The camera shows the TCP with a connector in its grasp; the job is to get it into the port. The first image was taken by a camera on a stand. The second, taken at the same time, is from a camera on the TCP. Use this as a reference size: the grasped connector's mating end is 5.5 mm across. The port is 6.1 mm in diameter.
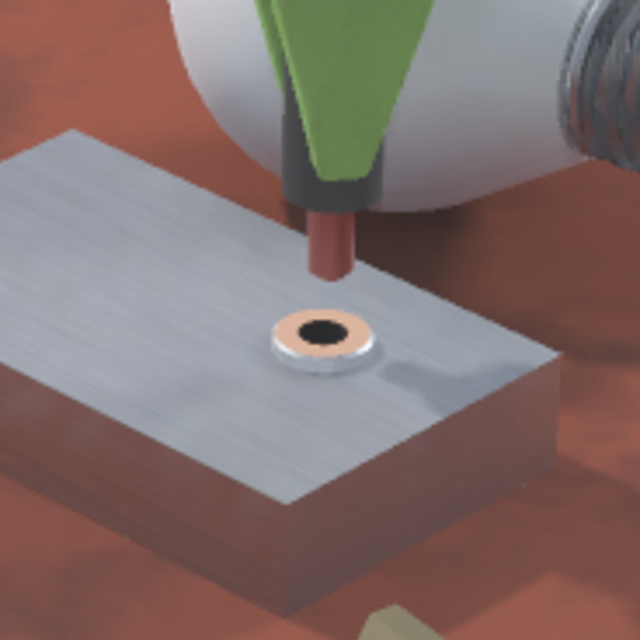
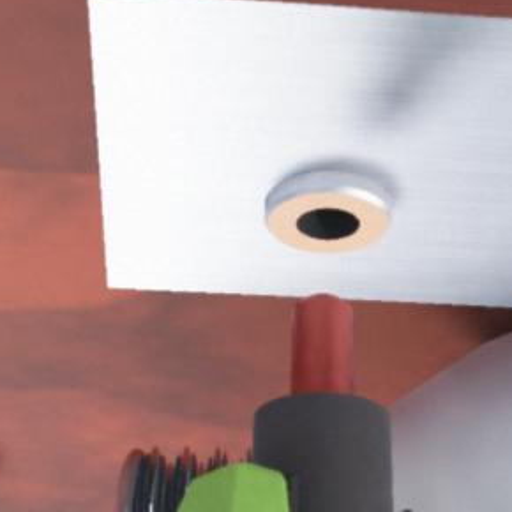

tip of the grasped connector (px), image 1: (330,273)
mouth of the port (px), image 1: (322,332)
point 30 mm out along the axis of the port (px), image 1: (327,103)
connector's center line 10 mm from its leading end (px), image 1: (331,197)
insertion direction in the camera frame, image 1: [-0.04, 0.81, 0.59]
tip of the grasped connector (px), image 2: (322,302)
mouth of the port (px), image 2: (327,224)
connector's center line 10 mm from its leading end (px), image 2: (322,408)
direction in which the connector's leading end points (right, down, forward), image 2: [0.00, -0.81, 0.59]
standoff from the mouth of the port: 7.9 mm
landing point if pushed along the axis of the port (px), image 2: (322,226)
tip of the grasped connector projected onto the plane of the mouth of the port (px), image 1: (328,332)
